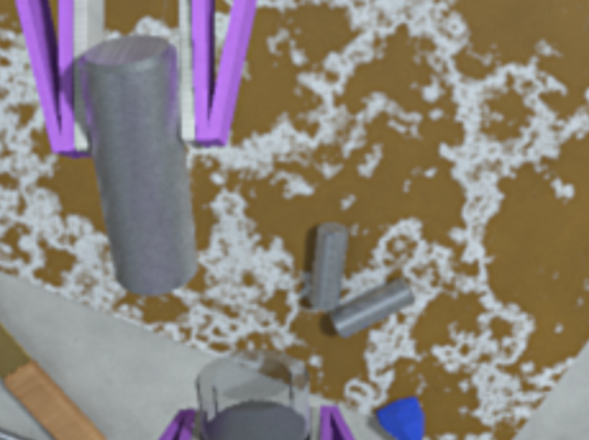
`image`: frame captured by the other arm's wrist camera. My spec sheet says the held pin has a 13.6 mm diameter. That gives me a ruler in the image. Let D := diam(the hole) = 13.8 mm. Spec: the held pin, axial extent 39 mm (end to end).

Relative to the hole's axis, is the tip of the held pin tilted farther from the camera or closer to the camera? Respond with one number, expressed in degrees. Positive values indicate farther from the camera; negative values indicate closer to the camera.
11
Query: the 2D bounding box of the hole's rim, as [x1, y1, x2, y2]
[212, 357, 291, 401]
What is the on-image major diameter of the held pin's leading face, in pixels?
71 px
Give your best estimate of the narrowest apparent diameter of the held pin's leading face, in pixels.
41 px
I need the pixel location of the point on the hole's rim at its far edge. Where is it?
[248, 358]
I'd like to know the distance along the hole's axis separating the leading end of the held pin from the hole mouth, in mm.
21 mm
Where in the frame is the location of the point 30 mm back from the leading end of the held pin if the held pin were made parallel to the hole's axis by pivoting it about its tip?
[137, 92]
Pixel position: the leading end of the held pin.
[156, 273]
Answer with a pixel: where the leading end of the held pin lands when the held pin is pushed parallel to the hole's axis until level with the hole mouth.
[170, 380]
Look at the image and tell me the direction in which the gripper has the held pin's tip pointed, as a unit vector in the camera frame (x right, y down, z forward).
[-0.01, 0.69, 0.72]
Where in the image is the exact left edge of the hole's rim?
[212, 382]
